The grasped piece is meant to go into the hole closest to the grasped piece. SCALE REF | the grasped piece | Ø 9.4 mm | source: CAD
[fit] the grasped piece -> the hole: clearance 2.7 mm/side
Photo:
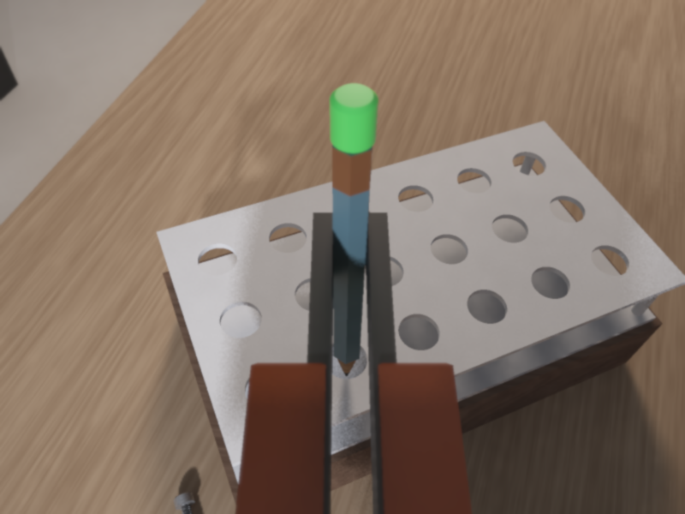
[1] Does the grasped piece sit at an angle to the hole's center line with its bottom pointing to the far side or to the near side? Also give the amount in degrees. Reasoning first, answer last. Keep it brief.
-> If it were straight, the grasped piece would be seen about 25° from end-on
It's seen about 28° from end-on
Its top leans 28 - 25 = 3° to the far side, so its bottom points to the near side
=> 3° to the near side
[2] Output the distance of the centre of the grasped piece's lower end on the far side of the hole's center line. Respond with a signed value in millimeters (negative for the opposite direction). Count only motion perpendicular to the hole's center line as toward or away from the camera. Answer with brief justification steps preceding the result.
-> Bottom at (346, 375), hole at (345, 359)
Gap along the axis ≈ 0.2 mm
Pushed straight in, it lands at (346, 375)
Its miss has a component of 16.1 px to the near side
Scale that way ≈ 2.68 px/mm
Offset = 16.1 / 2.68 = 6.0 mm
=> -6.0
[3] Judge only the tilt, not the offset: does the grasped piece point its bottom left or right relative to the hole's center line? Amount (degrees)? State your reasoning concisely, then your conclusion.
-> Bottom at (346, 375)
50 mm back along its center line: (348, 288)
If it were straight, that would be at (355, 294)
The difference has a component of 7.6 px left
At about 3.68 px/mm, that's 7.6 / 3.68 = 2.1 mm
Its top leans asin(2.1 / 50) = 2° that way, so its bottom points right
=> 2° right
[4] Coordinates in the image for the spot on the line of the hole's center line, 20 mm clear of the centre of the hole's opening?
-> (349, 330)
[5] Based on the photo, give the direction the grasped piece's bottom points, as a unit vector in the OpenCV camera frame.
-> [-0.01, 0.62, 0.78]
